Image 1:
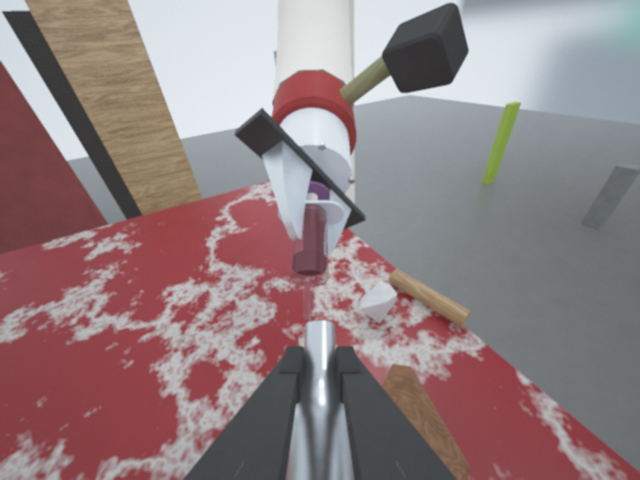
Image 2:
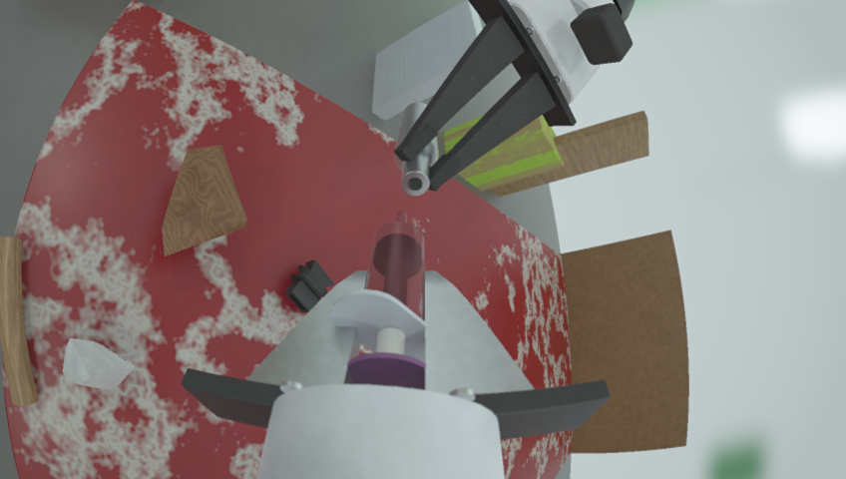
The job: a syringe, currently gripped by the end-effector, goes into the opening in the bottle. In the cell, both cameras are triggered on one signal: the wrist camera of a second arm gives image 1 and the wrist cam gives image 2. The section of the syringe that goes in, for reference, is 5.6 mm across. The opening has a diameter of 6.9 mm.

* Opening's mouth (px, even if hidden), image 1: [320, 324]
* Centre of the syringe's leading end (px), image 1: [308, 317]
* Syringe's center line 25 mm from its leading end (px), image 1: [309, 270]
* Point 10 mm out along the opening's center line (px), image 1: [320, 302]
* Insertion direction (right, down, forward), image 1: [0.00, 0.82, -0.57]
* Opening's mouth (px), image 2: [415, 184]
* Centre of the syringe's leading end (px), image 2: [402, 214]
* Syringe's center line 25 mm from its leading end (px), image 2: [398, 249]
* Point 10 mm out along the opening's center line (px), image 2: [414, 195]
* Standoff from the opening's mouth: 7 mm
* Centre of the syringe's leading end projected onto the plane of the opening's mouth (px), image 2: [402, 205]
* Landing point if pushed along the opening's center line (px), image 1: [307, 332]
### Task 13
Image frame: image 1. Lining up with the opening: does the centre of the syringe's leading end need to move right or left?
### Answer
Right
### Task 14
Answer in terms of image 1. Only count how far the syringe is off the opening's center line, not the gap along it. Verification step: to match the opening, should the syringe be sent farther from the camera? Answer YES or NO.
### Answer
NO
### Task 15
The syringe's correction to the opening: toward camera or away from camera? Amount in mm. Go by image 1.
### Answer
Toward camera, 12 mm.
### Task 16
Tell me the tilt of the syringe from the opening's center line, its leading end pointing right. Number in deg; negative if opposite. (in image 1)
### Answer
0
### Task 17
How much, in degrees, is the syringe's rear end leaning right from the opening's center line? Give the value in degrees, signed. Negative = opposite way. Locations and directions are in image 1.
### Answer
0
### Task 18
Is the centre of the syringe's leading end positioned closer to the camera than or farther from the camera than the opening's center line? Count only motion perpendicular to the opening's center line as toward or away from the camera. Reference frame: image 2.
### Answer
Farther
